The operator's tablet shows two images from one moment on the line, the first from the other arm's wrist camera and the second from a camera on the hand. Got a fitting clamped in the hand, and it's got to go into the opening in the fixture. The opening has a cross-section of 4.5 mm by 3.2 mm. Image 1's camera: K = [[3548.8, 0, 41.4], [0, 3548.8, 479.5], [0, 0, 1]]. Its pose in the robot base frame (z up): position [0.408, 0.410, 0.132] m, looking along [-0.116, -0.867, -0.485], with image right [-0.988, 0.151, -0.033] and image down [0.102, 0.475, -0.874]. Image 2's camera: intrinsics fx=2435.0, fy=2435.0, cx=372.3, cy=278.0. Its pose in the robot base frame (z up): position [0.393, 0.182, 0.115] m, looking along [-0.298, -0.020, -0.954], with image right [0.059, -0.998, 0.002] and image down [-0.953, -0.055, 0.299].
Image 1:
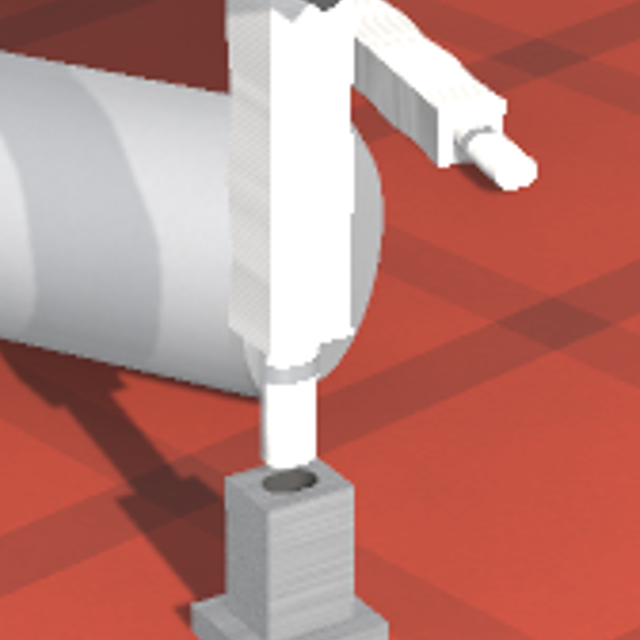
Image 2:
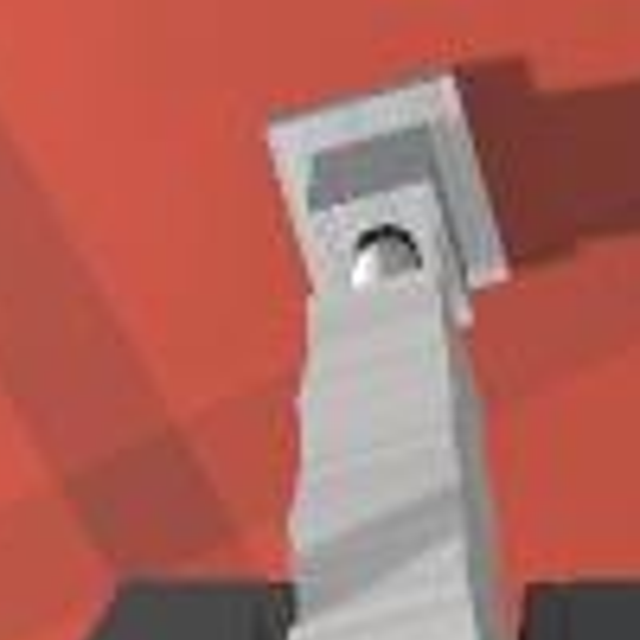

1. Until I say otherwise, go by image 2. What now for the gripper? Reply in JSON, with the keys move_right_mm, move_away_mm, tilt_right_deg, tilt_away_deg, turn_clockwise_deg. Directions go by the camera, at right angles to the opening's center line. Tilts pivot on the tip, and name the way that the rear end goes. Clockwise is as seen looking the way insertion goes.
{"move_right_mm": 0.0, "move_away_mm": 0.1, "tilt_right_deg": 0, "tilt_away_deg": 0, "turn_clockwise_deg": 0}
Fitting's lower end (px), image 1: [289, 456]
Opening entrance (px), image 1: [289, 481]
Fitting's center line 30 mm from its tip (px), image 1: [290, 88]
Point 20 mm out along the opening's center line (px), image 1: [290, 242]
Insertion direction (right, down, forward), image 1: [0.03, 0.87, 0.48]
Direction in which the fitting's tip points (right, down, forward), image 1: [0.03, 0.88, 0.48]
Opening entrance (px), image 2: [390, 269]
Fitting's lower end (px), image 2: [391, 281]
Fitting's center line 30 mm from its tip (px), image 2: [401, 532]
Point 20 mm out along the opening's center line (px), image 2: [395, 413]
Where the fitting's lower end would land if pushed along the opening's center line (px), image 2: [391, 267]
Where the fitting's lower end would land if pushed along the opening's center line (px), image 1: [288, 481]
